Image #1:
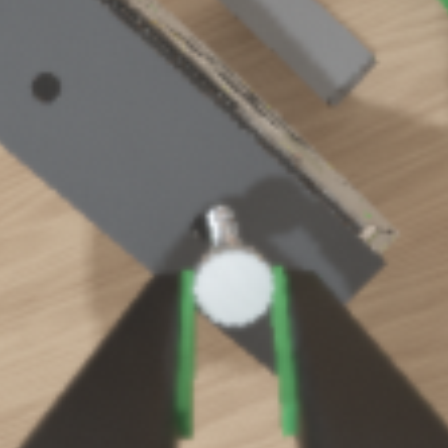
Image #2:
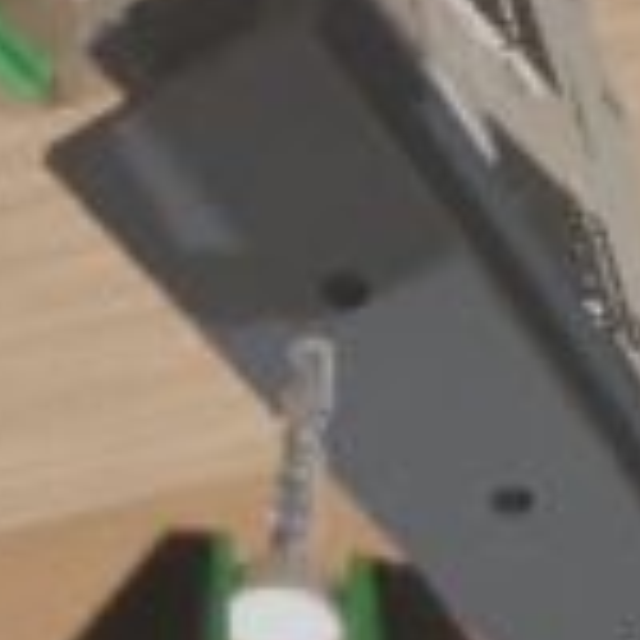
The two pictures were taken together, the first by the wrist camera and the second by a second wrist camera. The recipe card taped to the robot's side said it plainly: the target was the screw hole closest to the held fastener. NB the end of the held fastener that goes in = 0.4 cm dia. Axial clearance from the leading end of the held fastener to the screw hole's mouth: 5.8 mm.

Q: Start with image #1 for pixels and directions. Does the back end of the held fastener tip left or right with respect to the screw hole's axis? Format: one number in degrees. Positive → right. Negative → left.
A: 0
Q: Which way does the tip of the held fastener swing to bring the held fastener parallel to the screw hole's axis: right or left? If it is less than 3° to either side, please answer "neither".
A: neither
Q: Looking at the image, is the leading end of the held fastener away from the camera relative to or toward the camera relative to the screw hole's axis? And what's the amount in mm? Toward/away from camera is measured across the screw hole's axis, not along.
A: Toward, 2.8 mm
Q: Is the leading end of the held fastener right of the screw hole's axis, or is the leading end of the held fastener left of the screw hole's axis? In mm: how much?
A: Right, 2.3 mm
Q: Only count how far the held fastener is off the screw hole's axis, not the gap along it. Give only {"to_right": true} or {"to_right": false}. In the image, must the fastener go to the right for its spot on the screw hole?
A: {"to_right": false}
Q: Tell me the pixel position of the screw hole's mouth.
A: (206, 226)
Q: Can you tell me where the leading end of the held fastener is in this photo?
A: (220, 217)
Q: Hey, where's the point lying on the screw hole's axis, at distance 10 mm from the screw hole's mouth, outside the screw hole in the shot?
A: (209, 245)
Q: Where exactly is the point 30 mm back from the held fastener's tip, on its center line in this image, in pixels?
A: (233, 285)
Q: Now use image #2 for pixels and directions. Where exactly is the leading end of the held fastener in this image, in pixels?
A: (313, 352)
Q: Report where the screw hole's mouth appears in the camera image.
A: (345, 291)
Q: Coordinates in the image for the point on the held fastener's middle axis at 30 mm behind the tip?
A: (281, 613)
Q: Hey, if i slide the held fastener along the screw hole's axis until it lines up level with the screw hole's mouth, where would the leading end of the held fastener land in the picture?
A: (317, 310)
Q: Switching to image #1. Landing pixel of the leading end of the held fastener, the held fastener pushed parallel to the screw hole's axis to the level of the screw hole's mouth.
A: (218, 207)
